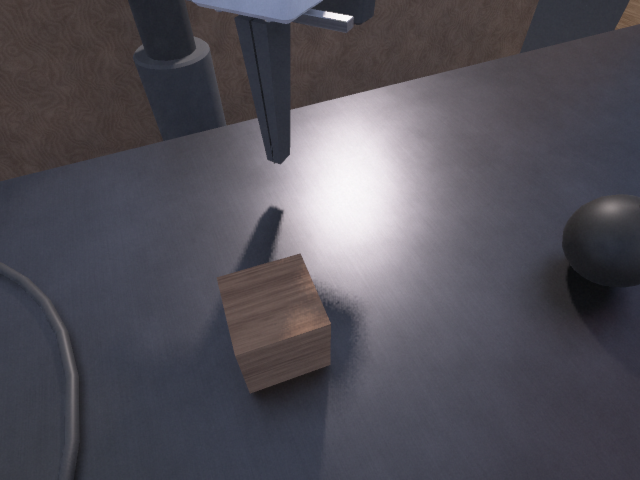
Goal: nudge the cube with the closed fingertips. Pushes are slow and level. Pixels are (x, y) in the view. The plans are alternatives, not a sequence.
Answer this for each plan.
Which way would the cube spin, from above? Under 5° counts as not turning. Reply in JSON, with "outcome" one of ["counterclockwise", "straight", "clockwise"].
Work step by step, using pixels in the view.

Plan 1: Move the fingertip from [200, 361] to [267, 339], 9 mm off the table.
Center of mass: [275, 322]
The line of the push goes through the center of mass.
That leaves almost no lever to turn it.
Answer: {"outcome": "straight"}

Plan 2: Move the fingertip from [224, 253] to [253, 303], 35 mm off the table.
Center of mass: [275, 322]
Looking along the push, its line passes 6 mm right of the center of mass.
Pushing on the right turns it counterclockwise.
Answer: {"outcome": "counterclockwise"}

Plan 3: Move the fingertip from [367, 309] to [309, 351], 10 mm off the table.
Center of mass: [275, 322]
Looking along the push, its line passes 20 mm left of the center of mass.
Pushing on the left turns it clockwise.
Answer: {"outcome": "clockwise"}

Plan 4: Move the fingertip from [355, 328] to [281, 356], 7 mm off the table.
Center of mass: [275, 322]
Looking along the push, its line passes 13 mm left of the center of mass.
Pushing on the left turns it clockwise.
Answer: {"outcome": "clockwise"}

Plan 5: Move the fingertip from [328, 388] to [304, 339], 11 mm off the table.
Center of mass: [275, 322]
Looking along the push, its line passes 13 mm right of the center of mass.
Pushing on the right turns it counterclockwise.
Answer: {"outcome": "counterclockwise"}
